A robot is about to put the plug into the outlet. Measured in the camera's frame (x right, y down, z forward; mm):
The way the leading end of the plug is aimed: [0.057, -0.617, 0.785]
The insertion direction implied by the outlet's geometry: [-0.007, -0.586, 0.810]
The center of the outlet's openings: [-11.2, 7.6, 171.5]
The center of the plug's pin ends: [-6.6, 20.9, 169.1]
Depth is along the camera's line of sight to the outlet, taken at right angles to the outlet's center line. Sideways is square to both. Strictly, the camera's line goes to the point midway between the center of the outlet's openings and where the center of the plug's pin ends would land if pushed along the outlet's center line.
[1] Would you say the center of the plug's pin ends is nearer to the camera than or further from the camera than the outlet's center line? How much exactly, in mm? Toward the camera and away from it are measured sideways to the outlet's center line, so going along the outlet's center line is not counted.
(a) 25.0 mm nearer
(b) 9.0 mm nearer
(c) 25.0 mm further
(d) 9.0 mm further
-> d
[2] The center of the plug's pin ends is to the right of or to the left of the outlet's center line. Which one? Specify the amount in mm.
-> 5.1 mm right
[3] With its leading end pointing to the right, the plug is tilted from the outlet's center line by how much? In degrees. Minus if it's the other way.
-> 3
